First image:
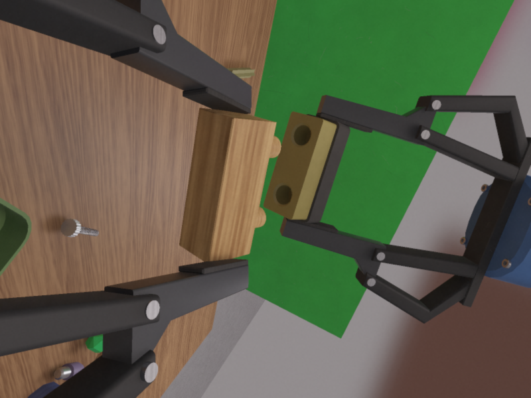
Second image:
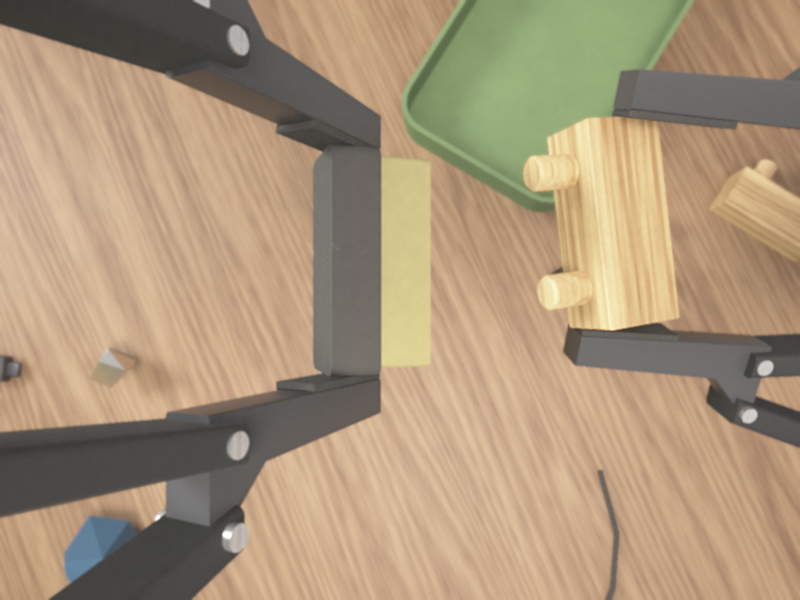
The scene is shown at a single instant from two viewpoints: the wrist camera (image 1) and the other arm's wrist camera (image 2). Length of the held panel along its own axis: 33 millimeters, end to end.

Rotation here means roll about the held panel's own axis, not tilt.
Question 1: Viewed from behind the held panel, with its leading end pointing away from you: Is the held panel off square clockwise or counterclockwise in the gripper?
clockwise
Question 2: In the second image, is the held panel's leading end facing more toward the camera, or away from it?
toward
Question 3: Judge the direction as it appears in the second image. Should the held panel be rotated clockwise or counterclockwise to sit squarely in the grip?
clockwise
